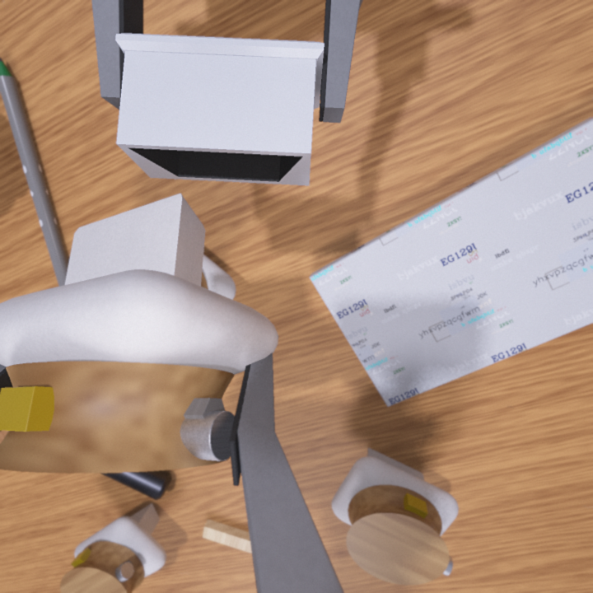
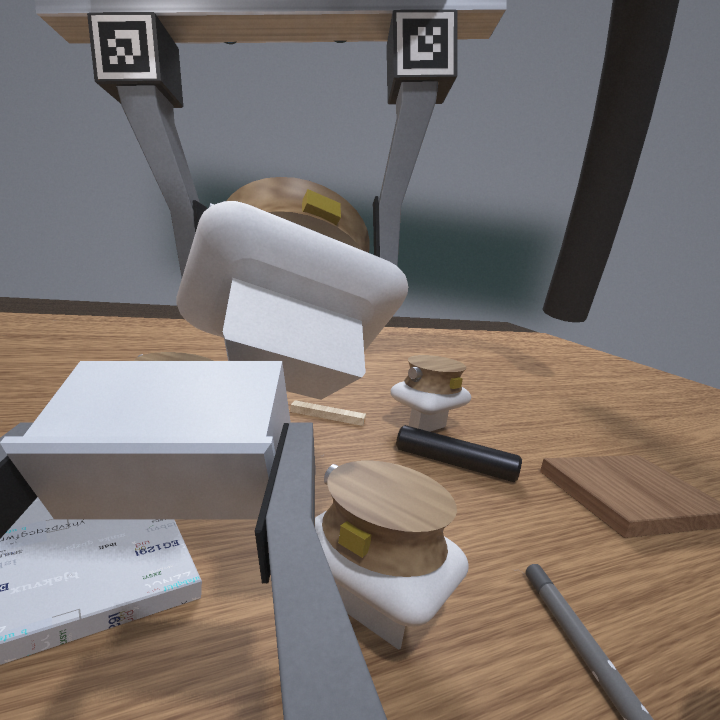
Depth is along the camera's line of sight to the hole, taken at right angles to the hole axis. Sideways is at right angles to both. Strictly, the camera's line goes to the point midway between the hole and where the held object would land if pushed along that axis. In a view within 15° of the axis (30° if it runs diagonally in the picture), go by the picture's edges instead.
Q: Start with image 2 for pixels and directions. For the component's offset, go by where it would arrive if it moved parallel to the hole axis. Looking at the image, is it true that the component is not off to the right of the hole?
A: No

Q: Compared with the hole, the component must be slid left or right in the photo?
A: Left

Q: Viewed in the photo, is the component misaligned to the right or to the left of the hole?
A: Right

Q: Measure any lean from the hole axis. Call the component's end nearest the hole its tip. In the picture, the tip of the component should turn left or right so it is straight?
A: left

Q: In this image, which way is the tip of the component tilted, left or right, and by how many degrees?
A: Right, 7.1 degrees

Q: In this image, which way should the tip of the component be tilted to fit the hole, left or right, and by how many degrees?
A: Left, 7.1 degrees

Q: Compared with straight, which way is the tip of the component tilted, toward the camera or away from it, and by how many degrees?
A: Away from the camera, 10.4°

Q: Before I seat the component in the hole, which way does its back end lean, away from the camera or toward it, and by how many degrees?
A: Toward the camera, by 10.4 degrees.
